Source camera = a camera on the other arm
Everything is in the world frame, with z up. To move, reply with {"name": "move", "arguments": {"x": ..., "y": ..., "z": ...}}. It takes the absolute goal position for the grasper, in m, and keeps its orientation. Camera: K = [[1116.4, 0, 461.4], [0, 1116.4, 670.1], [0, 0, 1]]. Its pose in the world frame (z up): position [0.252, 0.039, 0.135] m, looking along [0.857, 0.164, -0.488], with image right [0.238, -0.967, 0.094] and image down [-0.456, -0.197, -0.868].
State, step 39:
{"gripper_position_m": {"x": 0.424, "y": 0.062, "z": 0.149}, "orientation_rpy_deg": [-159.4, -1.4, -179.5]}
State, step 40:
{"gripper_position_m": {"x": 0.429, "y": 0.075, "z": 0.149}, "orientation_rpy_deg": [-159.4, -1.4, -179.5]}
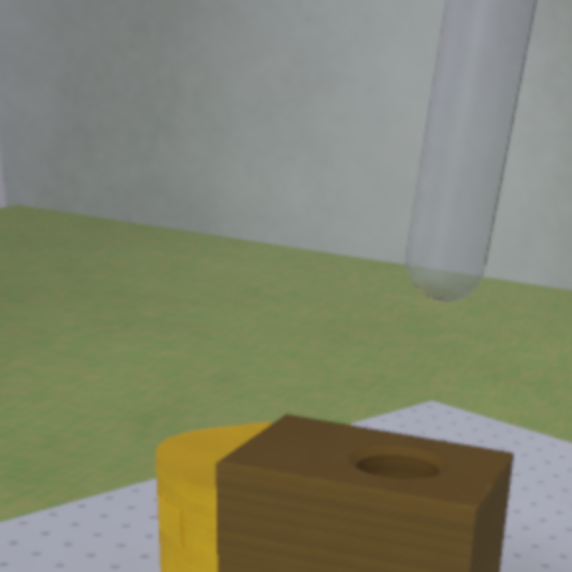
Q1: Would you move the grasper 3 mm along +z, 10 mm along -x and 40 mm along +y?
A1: {"name": "move", "arguments": {"x": 0.419, "y": 0.115, "z": 0.152}}
